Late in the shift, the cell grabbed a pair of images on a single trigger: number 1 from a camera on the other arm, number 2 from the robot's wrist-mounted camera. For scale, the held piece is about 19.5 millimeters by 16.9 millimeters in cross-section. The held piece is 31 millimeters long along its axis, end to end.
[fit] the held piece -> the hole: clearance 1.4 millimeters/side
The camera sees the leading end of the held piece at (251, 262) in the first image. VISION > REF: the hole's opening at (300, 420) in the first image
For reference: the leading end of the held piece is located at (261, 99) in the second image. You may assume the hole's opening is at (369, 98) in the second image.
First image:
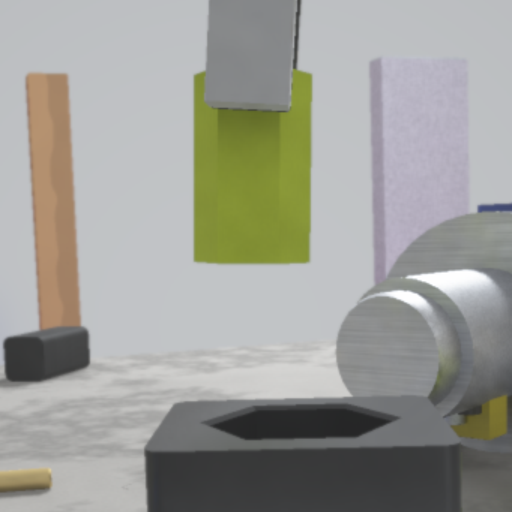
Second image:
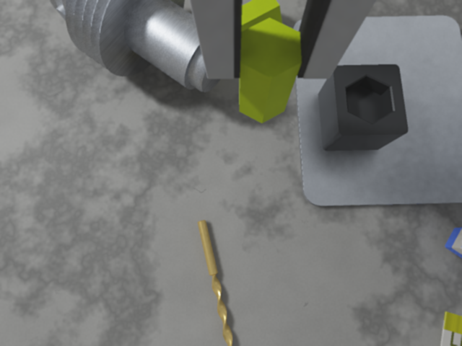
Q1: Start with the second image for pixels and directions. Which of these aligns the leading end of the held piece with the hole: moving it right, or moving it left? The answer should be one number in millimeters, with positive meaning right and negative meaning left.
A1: 50
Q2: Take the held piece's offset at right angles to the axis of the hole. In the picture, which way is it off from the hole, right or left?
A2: left
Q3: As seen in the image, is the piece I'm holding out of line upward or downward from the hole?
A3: downward
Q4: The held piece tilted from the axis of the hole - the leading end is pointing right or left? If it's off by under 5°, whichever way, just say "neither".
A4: neither
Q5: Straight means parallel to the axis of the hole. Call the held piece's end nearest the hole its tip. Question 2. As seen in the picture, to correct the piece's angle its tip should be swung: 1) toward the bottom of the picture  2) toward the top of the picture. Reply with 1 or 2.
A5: 2
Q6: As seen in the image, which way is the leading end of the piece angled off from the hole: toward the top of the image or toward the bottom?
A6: bottom
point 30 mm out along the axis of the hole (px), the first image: (292, 164)
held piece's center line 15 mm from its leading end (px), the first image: (252, 172)
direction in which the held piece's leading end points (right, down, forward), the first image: [0.00, 1.00, 0.10]
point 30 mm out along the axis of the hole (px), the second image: (408, 60)
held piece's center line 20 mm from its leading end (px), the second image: (266, 69)
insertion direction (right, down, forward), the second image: [0.00, 0.20, 0.98]
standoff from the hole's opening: 17 mm
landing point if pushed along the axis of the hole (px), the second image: (258, 116)
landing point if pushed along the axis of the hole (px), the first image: (255, 364)
